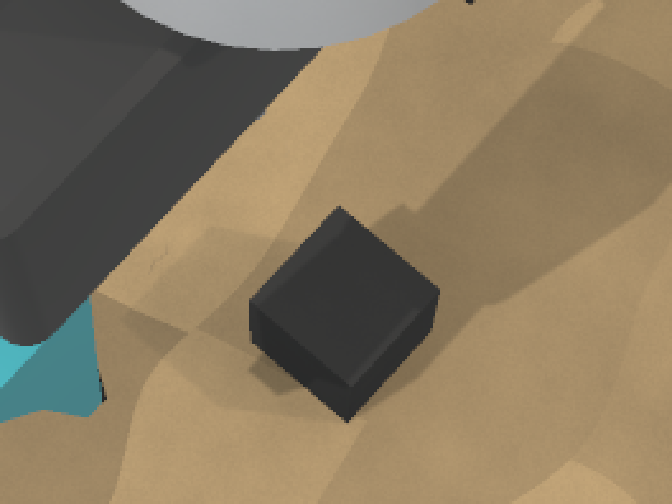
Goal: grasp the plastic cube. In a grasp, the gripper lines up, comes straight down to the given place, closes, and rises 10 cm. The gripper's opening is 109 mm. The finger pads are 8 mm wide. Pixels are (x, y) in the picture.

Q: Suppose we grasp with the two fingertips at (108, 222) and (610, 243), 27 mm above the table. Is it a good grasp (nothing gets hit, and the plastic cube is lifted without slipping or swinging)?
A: No
